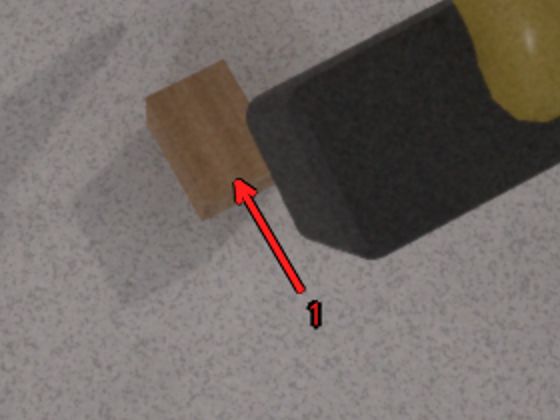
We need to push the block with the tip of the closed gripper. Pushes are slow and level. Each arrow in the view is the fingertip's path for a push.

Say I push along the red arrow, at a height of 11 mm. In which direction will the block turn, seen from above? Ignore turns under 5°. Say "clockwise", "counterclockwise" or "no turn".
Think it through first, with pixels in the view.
The push goes from [300, 290] to [238, 183].
In the view, it goes mostly up.
The center of mass is at [212, 142].
The push's line passes through the center of mass.
Pushing up, through the center of mass, slides it with almost no turn.
Answer: no turn
